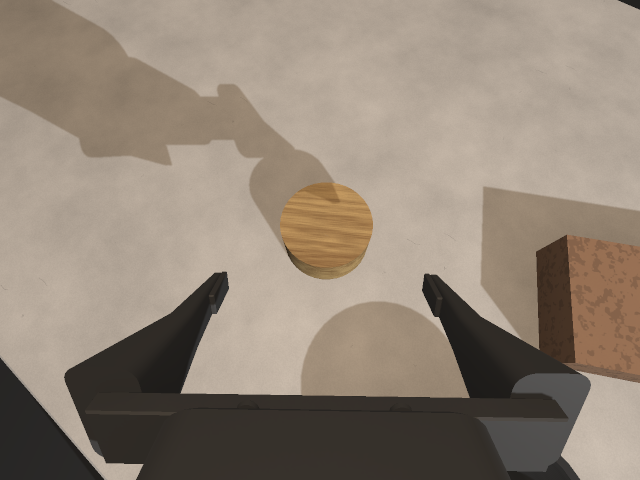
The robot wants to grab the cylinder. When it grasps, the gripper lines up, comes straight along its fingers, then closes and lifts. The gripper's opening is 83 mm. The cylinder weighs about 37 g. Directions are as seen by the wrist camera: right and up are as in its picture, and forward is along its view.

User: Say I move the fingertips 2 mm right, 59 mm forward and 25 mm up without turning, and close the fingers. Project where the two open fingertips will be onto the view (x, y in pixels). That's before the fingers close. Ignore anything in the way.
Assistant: (258, 227) and (396, 228)

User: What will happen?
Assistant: It's held firmly, and lifts cleanly.

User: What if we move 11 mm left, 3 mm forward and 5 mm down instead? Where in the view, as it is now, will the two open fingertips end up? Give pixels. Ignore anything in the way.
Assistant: (205, 291) and (396, 293)

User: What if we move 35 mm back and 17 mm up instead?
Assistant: (199, 240) and (455, 242)

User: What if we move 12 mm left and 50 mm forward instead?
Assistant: (230, 269) and (375, 271)

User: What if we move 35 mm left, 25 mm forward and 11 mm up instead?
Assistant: (173, 252) and (338, 254)

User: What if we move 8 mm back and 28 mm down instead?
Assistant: (223, 352) and (428, 355)

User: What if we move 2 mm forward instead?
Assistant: (229, 279) and (421, 281)

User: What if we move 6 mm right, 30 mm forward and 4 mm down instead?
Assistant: (255, 281) and (416, 283)
